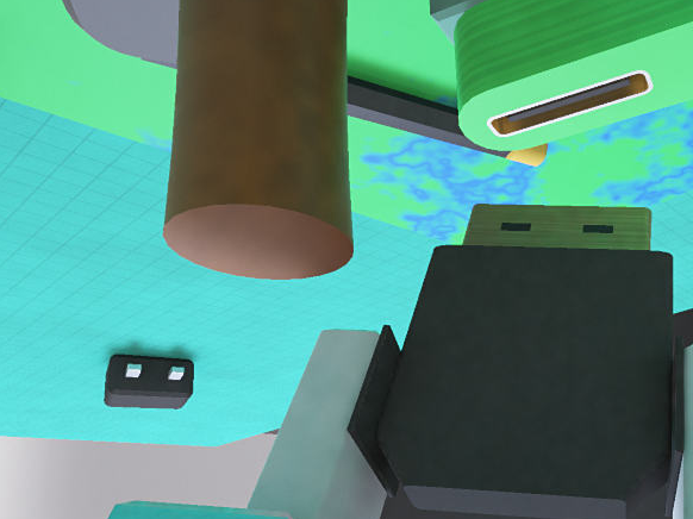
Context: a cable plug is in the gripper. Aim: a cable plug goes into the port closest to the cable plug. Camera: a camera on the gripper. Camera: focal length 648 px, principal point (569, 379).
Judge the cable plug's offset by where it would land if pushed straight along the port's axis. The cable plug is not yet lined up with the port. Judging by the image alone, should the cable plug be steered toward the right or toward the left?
Toward the right

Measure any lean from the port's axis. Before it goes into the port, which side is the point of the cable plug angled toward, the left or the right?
It's angled toward the right.

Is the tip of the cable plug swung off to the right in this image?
Yes.

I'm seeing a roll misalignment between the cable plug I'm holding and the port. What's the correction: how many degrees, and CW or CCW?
17° CCW

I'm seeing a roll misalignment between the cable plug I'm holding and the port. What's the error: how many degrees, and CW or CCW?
17° CW

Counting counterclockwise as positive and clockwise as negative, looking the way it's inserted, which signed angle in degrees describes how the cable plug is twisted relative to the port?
-17°

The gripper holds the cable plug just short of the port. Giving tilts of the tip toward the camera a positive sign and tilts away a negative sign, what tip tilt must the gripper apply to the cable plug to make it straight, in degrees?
+23°

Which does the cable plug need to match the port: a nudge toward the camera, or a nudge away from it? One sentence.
It needs a nudge away from the camera.

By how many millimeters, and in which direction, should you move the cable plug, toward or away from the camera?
6 mm away from the camera

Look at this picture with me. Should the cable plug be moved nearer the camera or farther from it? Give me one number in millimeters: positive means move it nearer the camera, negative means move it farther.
-6 mm
